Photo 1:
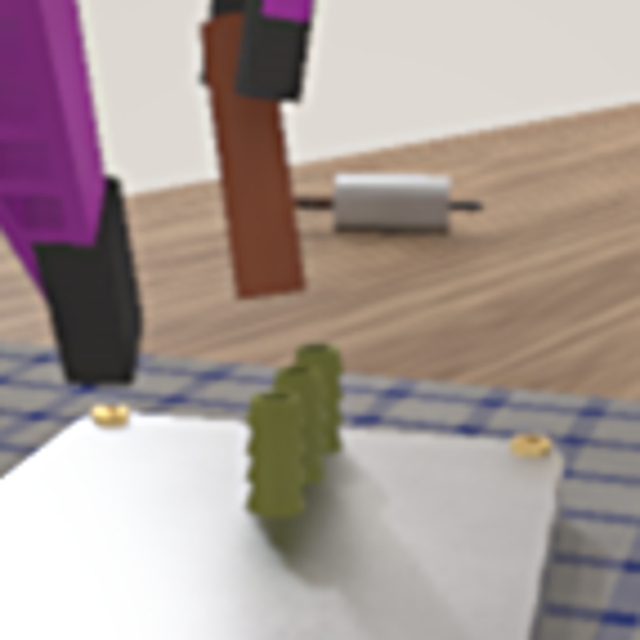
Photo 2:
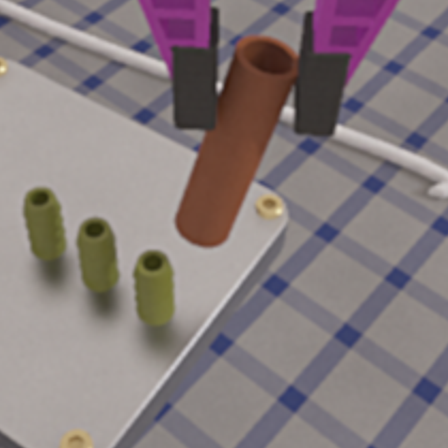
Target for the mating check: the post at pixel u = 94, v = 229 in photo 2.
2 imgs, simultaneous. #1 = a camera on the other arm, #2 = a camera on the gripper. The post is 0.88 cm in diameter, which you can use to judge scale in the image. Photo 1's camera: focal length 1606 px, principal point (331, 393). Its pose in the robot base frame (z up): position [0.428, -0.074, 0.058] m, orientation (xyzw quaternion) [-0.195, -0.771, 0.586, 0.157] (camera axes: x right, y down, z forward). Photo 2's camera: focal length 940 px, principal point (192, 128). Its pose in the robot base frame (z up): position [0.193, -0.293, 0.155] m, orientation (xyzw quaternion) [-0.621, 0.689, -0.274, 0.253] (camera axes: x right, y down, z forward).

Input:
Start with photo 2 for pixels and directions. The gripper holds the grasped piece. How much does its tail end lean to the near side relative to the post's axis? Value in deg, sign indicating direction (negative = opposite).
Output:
-2

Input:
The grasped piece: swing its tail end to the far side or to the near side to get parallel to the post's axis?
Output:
Near side

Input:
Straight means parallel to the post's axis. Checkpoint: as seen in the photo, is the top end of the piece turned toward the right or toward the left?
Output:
right

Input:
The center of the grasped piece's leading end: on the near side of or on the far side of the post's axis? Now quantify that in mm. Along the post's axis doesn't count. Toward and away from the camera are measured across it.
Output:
Near side, 7 mm

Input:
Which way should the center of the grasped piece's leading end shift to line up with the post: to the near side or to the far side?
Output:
Far side

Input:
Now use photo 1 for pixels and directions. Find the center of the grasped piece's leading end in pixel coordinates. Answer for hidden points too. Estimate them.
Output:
(271, 296)

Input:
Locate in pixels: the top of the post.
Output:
(297, 371)

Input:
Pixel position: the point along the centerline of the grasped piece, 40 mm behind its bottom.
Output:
(238, 54)

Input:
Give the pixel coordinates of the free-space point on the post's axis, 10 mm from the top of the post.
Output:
(298, 306)

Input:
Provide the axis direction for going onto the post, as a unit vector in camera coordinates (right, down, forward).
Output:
[-0.01, 0.96, 0.26]

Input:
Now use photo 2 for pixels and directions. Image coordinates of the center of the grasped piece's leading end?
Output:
(202, 226)

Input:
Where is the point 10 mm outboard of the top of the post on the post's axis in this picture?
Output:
(90, 199)

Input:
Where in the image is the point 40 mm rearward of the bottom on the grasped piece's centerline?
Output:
(259, 80)

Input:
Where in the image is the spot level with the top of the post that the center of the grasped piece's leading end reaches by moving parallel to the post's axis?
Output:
(202, 246)

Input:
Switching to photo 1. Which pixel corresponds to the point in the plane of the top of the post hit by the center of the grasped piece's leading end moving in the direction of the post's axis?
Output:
(271, 336)
